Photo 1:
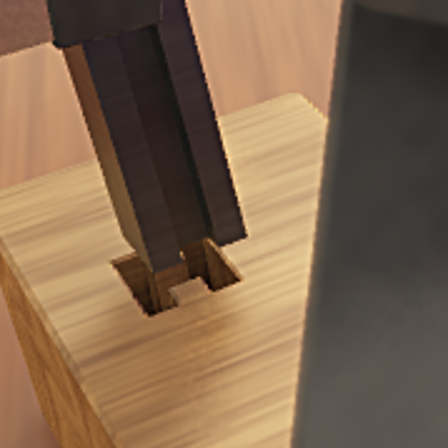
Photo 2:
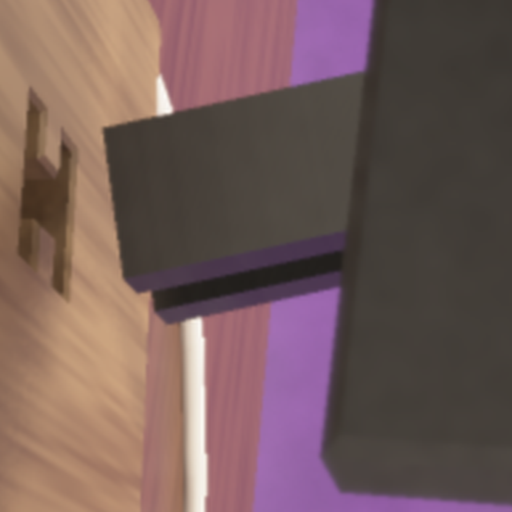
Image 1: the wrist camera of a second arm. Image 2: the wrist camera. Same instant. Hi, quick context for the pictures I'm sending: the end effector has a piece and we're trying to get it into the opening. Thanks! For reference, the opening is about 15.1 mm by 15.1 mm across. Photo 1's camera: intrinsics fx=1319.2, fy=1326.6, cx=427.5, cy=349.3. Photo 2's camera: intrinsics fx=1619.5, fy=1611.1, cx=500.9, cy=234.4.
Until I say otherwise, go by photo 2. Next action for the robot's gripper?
Swing the piece's back end 10° down in the image, pivoting on its leading end. Move the piece 3.2 mm up in the image. Then slide it straight in.
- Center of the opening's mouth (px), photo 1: (176,270)
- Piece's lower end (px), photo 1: (184,236)
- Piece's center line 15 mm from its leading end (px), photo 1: (157,145)
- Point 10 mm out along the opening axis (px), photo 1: (165,218)
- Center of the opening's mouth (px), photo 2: (49,197)
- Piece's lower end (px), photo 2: (135,229)
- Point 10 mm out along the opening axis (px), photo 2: (156,194)
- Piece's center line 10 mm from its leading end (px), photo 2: (239,206)
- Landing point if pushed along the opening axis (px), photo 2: (52,232)
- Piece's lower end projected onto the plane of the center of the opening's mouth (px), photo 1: (192,277)
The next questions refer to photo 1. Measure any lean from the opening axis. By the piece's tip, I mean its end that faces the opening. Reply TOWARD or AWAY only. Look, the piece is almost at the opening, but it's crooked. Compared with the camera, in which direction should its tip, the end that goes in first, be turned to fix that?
AWAY
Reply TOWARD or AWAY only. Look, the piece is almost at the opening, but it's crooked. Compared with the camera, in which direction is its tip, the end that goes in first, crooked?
TOWARD
